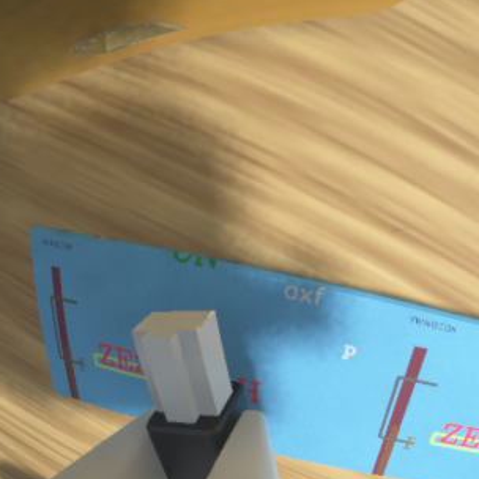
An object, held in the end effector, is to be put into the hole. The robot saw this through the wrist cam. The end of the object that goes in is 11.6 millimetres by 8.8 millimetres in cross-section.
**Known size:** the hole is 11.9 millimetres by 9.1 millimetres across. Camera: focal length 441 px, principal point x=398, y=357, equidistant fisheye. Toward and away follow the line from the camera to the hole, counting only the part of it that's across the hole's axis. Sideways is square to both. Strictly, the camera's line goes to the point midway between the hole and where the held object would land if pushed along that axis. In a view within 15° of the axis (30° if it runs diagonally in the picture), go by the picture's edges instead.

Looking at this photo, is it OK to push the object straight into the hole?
Not yet. Twist the object 2° clockwise, as seen from its tail end. Then slide it straight in.
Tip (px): x=172, y=320
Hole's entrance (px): x=127, y=38
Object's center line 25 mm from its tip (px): x=209, y=448
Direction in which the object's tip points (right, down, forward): [0.00, -0.86, -0.51]
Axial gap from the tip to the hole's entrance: 41 mm
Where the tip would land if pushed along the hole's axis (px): x=127, y=38
